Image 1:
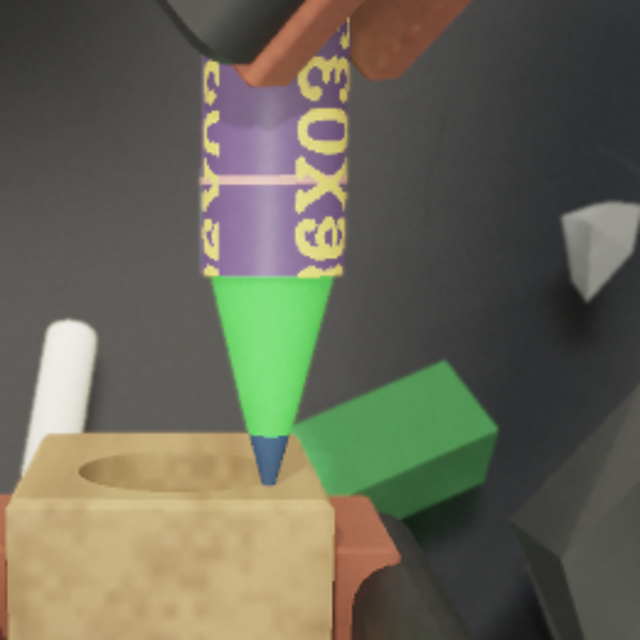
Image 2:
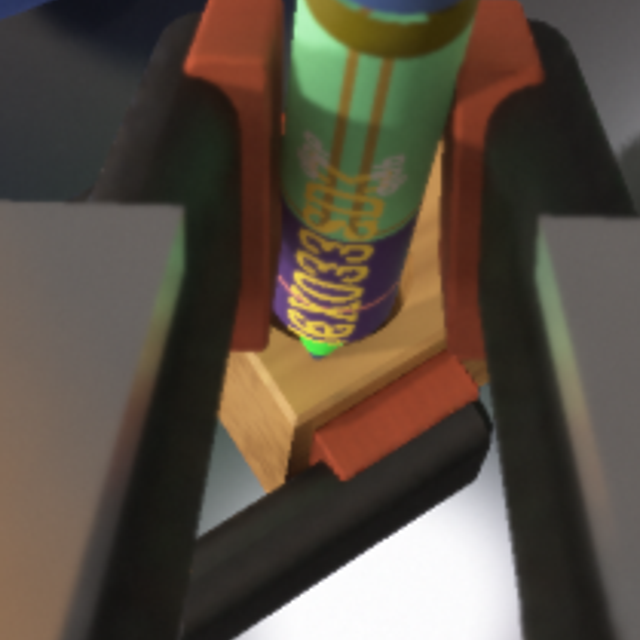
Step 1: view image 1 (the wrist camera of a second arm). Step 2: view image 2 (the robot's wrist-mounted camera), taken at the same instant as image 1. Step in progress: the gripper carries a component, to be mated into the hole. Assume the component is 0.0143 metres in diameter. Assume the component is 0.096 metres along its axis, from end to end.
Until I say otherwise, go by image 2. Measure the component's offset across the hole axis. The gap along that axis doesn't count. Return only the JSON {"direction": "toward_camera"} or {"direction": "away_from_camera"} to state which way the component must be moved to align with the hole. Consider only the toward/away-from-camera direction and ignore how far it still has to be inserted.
{"direction": "away_from_camera"}
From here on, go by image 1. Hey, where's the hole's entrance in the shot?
[176, 470]
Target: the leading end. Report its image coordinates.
[268, 484]
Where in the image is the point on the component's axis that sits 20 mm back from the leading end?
[271, 290]
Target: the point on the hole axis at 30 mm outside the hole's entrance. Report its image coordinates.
[177, 191]
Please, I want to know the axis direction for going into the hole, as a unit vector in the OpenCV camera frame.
[0.01, 0.98, 0.19]
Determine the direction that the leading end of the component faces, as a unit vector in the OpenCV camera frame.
[0.01, 0.98, 0.19]
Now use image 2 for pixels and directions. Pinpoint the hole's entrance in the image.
[326, 262]
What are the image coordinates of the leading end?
[317, 354]
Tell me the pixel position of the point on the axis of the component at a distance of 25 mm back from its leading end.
[334, 269]
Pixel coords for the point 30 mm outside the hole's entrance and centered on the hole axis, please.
[347, 149]
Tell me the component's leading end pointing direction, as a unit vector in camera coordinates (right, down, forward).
[-0.05, 0.55, 0.84]
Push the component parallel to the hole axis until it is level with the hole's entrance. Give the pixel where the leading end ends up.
[317, 355]
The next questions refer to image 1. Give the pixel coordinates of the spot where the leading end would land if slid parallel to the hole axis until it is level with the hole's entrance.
[268, 485]
